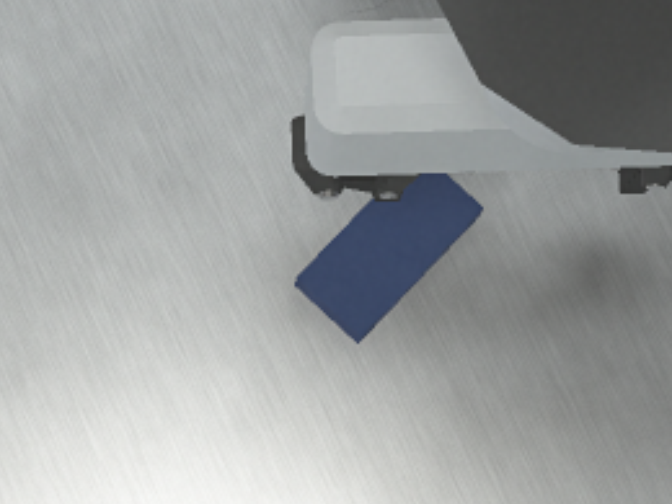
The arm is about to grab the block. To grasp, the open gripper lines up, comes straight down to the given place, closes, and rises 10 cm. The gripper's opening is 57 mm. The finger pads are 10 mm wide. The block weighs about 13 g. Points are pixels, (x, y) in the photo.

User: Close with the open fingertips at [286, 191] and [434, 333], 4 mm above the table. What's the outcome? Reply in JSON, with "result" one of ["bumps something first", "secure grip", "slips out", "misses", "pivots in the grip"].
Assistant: {"result": "secure grip"}
